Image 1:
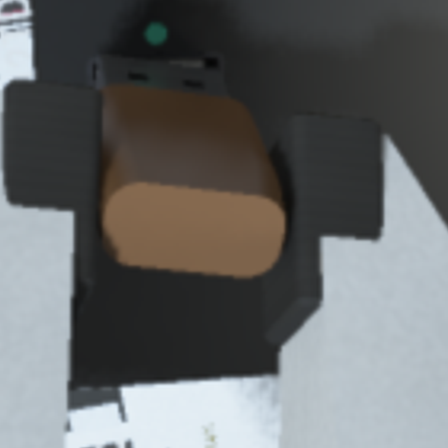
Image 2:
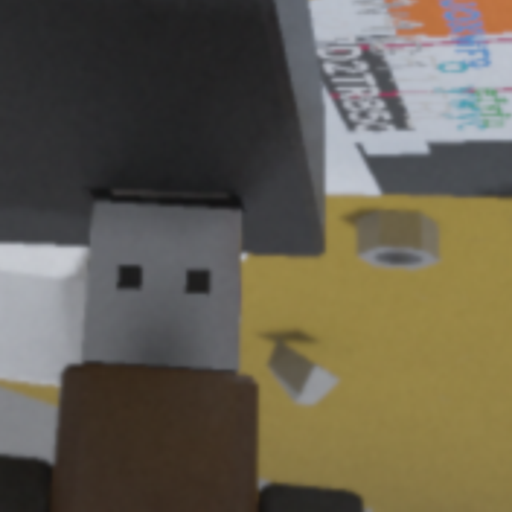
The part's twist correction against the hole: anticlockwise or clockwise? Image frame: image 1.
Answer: The twist correction is anticlockwise.

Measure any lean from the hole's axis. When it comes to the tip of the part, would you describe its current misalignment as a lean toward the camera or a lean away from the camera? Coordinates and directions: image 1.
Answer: Away

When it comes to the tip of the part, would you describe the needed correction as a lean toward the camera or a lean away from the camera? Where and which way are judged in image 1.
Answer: Toward
